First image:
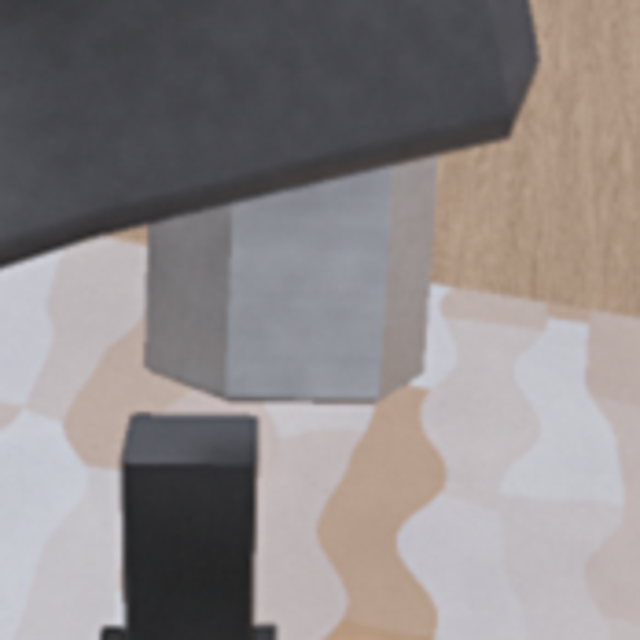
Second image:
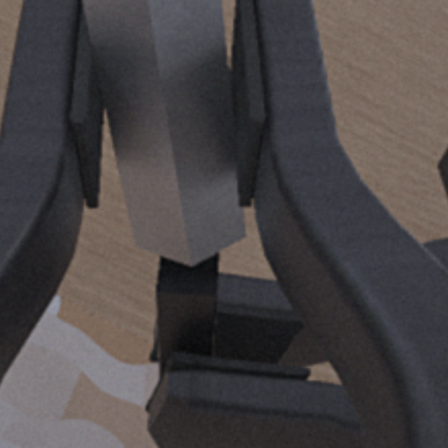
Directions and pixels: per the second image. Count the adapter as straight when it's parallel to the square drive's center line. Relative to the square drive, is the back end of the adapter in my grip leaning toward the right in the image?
No
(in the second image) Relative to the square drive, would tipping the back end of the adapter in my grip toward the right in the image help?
Yes
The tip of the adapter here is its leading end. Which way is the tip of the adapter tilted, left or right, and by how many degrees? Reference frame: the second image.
Right, 7 degrees
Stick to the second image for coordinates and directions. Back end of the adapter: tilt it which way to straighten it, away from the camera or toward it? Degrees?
Toward the camera, 2°
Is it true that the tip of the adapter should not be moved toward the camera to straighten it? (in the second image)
Yes
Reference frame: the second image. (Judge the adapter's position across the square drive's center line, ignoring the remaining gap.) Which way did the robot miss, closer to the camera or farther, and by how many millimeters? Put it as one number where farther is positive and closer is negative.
+4.4 mm
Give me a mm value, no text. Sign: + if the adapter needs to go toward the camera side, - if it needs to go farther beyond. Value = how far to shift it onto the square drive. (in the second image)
4.4
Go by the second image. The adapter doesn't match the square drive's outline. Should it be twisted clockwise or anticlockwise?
clockwise
